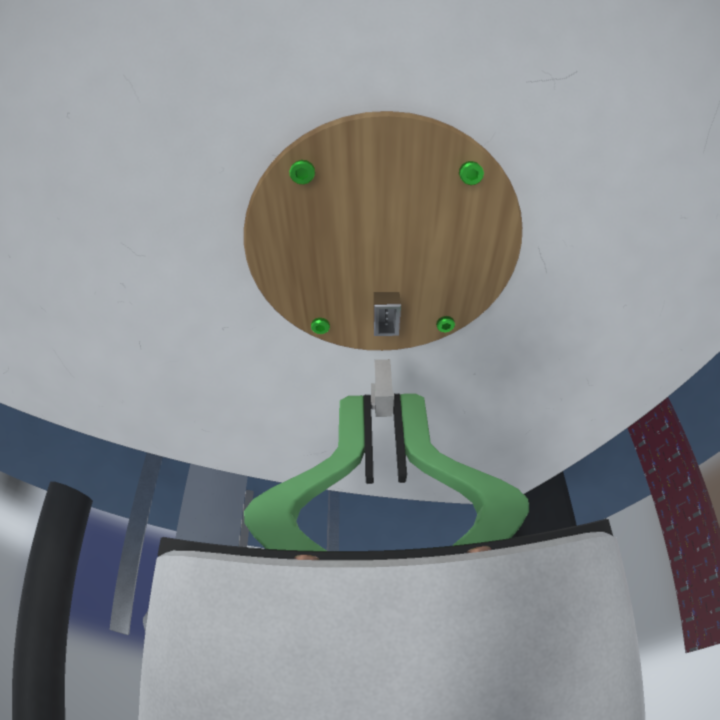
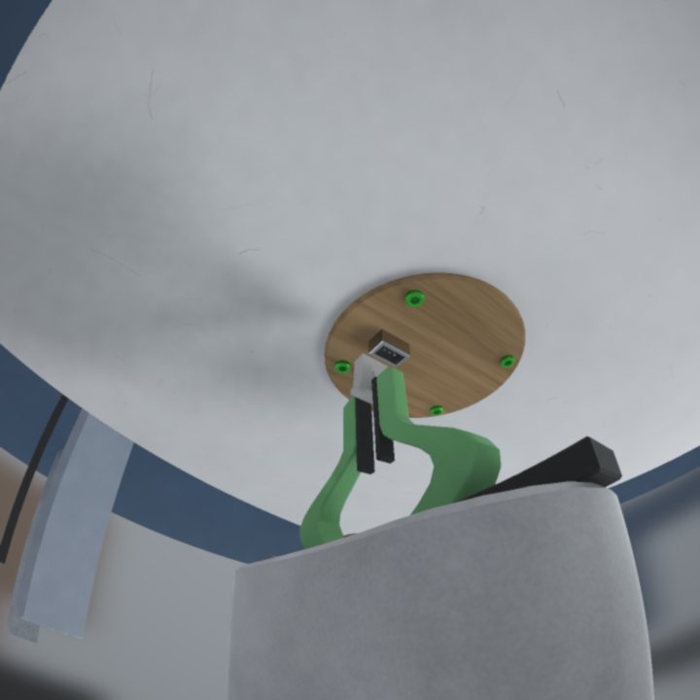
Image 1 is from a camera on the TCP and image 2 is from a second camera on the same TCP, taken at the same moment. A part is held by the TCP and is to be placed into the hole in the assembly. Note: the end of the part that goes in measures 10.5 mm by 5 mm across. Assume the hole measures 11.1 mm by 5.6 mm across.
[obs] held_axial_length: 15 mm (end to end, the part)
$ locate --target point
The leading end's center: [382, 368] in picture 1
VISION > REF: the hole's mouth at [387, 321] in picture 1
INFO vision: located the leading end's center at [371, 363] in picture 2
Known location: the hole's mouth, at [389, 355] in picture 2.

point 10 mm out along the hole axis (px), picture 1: [389, 343]
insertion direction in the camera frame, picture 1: [-0.01, -0.75, 0.66]
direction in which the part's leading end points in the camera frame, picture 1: [0.00, -0.78, 0.63]
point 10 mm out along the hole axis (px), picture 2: [391, 375]
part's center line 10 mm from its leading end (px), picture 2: [371, 385]
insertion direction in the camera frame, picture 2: [0.02, -0.72, 0.69]
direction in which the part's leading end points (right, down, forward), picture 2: [0.04, -0.70, 0.71]
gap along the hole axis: 11 mm
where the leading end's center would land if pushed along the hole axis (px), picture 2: [370, 340]
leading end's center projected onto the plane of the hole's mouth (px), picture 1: [380, 344]
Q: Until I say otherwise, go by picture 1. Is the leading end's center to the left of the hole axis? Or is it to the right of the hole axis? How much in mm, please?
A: left, 3 mm
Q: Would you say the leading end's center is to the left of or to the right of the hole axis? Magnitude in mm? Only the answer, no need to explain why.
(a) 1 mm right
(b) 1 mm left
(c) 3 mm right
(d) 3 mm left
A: d
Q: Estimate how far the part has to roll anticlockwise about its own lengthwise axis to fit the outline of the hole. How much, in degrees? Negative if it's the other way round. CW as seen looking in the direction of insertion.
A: -1
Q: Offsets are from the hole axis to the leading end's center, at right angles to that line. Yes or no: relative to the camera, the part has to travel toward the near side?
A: Yes
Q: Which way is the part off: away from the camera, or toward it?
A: away
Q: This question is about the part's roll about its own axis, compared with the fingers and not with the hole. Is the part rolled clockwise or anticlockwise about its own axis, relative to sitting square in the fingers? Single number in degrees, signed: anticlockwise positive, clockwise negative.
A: 0
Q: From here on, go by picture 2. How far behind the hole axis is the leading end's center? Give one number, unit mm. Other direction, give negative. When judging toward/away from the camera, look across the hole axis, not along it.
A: -9
